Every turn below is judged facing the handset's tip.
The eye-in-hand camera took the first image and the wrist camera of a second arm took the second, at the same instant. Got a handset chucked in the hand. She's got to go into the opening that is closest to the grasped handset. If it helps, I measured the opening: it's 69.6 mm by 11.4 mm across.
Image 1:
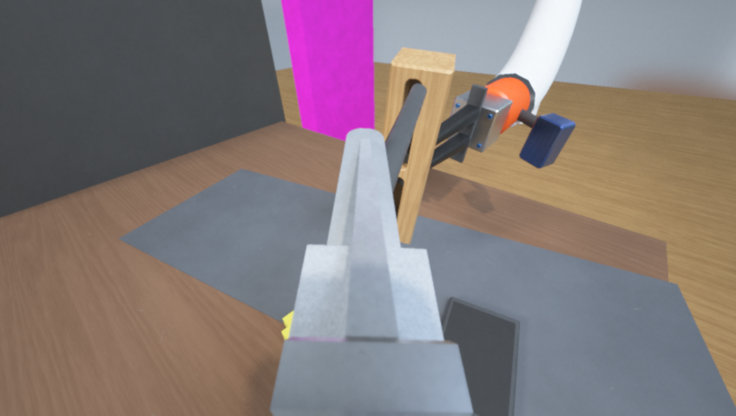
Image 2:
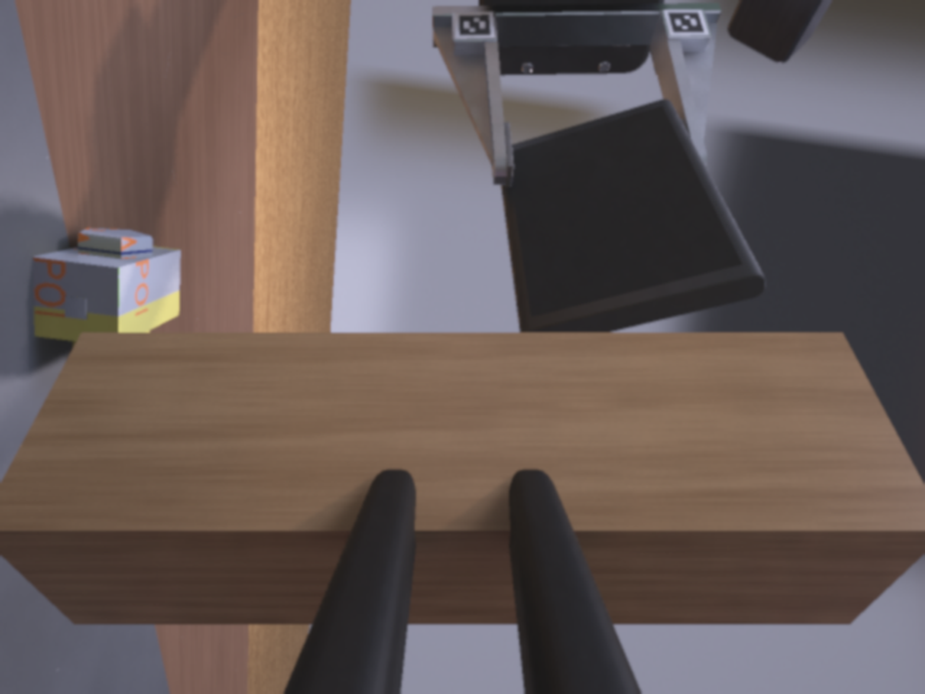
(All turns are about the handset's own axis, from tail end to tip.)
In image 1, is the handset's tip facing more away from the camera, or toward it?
Away
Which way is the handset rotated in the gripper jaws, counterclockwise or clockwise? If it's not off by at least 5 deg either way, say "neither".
Counterclockwise
